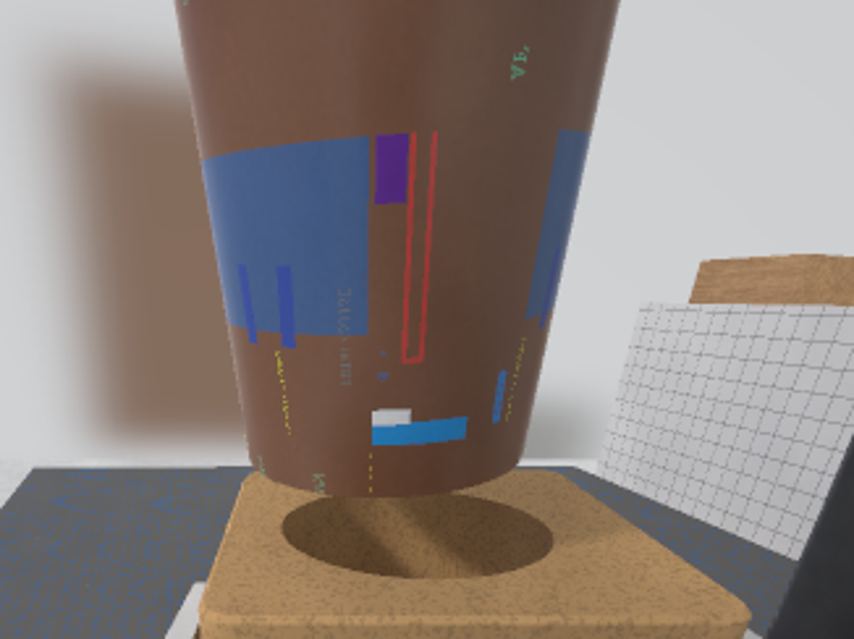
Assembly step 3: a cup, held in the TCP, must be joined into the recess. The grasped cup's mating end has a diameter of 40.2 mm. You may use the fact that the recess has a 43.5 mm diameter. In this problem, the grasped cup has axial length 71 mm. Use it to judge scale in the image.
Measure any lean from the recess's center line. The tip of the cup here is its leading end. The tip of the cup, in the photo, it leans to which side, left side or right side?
right
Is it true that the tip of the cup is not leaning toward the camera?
Yes
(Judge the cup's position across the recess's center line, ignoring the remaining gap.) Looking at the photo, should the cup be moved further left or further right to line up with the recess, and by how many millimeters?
Further right, 5.6 mm
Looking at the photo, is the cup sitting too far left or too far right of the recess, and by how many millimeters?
Too far left, 5.6 mm
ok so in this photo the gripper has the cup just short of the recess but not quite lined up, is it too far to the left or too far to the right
too far to the left
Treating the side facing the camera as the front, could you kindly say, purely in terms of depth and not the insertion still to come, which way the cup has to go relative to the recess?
Toward the back
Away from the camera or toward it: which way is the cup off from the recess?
toward
